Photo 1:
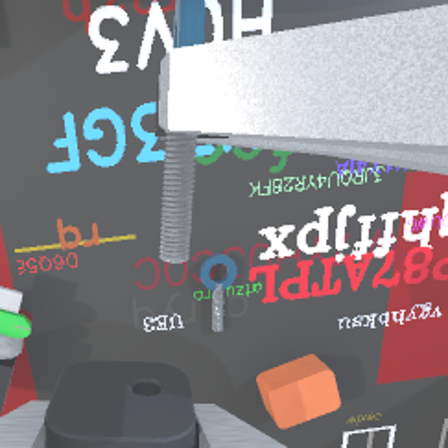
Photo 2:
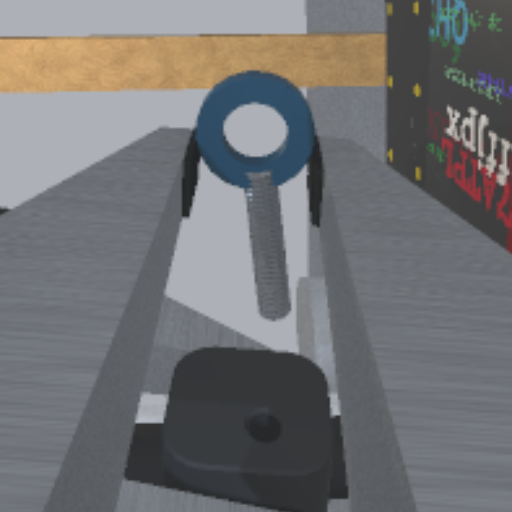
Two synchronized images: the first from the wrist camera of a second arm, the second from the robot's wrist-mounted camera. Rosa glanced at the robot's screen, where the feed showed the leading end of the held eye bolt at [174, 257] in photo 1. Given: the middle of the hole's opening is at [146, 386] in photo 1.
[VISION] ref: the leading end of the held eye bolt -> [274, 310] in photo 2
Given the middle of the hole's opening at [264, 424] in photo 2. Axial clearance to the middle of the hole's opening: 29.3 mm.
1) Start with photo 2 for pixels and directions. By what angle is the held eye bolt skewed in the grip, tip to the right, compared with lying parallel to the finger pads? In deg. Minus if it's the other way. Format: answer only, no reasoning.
9
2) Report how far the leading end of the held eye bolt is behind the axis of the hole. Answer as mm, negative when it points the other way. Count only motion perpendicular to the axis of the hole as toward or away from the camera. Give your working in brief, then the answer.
Photo 2: tip at [274, 310], hole at [264, 424]
Photo 1: tip at [174, 257], hole at [146, 386]
Let g be the gap along the axis, d the offset away from photo 2's camera, and s the offset to the right in photo 2
s ≈ 0.4 mm
In photo 2 it looks 17.3 mm out along the axis: 0.7 g + 0.71 d = 17.3
In photo 1 it looks 4.8 mm across the axis (right is positive): -1.0 d + 0.04 s = 4.8
Solving: g = 29.6 mm, d = -4.8 mm
So: -4.8
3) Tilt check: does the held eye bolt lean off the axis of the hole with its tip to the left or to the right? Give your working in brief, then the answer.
Tip at [274, 310]
30 mm back along its center line: [257, 153]
If it were straight, that would be at [285, 153]
The difference has a component of 27.8 px to the left
At about 5.95 px/mm, that's 27.8 / 5.95 = 4.7 mm
Its back end leans asin(4.7 / 30) = 9° that way, so its tip points to the right
So: Right
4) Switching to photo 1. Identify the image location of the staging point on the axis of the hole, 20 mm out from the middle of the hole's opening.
[149, 301]
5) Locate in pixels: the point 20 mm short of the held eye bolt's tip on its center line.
[180, 152]
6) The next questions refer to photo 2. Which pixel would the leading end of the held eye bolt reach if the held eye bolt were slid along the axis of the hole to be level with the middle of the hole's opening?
[265, 446]
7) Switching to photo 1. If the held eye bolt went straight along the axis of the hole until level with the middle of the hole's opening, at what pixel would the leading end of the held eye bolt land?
[167, 387]
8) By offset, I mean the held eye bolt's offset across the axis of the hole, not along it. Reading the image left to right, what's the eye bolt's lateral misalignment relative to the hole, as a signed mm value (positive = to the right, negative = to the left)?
+4.8 mm
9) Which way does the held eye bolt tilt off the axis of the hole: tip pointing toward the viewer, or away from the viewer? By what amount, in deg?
9° away
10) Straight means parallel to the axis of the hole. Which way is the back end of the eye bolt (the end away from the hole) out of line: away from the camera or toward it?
Toward it
